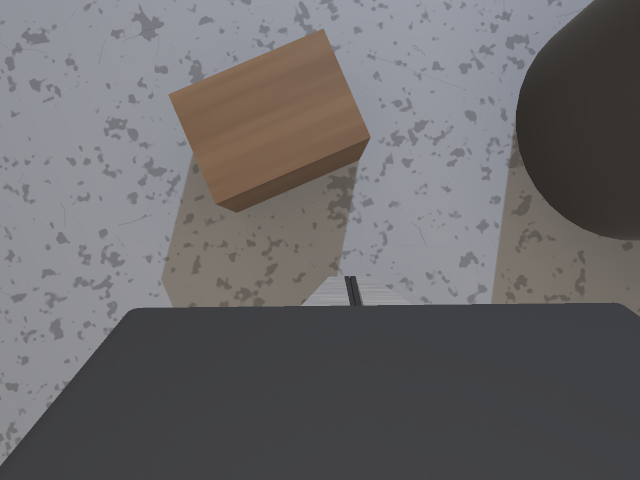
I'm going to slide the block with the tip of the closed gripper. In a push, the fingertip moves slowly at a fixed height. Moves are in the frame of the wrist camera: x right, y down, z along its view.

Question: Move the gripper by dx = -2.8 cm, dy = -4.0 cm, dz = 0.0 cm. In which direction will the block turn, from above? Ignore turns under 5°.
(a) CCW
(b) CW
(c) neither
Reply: b

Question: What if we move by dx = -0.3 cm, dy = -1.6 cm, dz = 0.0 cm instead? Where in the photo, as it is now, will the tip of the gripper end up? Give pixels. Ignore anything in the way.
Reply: (340, 246)
